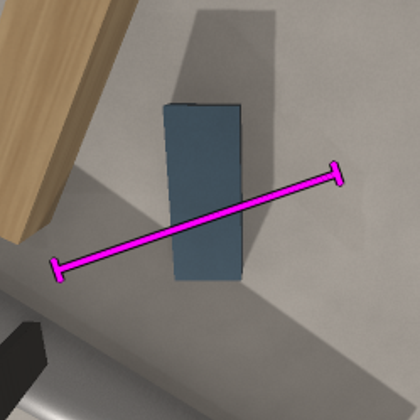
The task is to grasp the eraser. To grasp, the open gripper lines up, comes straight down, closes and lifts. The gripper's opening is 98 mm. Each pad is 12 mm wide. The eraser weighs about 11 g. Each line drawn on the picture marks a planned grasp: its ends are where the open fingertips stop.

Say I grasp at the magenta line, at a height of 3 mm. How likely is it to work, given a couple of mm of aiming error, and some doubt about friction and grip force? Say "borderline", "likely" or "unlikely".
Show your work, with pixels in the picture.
Open fingertips: [57, 270] and [336, 173]
Way in: clear.
The fingers overlap it by 8 mm from their tips.
Width at the pads: 26 mm
Once gripped, the pads press on it head-on.
Weight: about 11 g
Center of mass: [207, 194], 8 mm horizontally from the middle of where it's gripped
The pads can hold that.
Answer: likely
